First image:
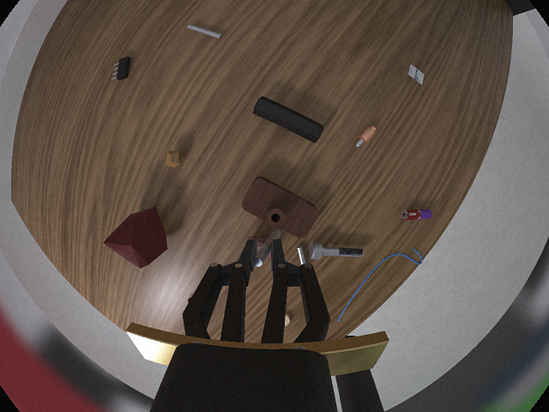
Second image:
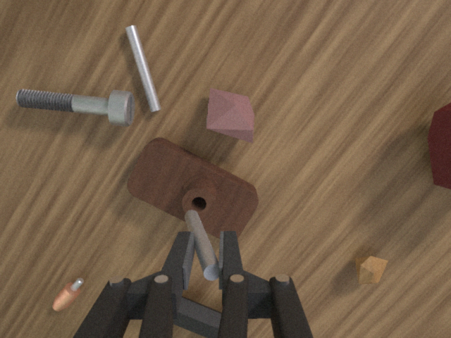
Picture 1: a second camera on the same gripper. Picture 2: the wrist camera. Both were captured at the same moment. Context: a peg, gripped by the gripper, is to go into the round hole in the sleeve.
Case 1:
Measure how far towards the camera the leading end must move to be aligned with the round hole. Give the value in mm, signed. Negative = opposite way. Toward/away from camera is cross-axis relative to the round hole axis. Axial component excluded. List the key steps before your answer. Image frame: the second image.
The second image: leading end at [191, 216], round hole at [198, 203]
The first image: leading end at [277, 232], round hole at [275, 218]
Let g be the gap along the axis, d the offset away from the second image's camera, and s the offset to the right in the second image
s ≈ -2.5 mm
In the second image it looks 7.2 mm out along the axis: 0.37 g + 0.93 d + 0.01 s = 7.2
In the first image it looks 13.2 mm out along the axis: 0.34 g - 0.92 d - 0.22 s = 13.2
Solving: g = 28.0 mm, d = -3.4 mm
Final answer: -3.4

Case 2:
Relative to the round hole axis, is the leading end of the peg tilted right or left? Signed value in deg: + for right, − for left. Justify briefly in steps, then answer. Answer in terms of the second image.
Leading end at [191, 216]
50 mm back along its center line: [210, 266]
If it were straight, that would be at [178, 266]
The difference has a component of 31.6 px right
At about 2.53 px/mm, that's 31.6 / 2.53 = 12.5 mm
Its back end leans asin(12.5 / 50) = 14° that way, so its leading end points left
Final answer: -14
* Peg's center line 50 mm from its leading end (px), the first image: [259, 259]
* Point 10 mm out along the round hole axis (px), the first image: [275, 221]
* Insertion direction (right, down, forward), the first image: [0.01, -0.28, 0.96]
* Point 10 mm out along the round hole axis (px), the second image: [197, 210]
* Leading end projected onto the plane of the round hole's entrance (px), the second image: [196, 197]
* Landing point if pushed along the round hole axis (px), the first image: [277, 221]

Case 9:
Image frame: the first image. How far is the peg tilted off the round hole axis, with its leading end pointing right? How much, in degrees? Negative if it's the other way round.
15

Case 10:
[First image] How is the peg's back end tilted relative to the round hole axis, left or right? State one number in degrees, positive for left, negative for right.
15
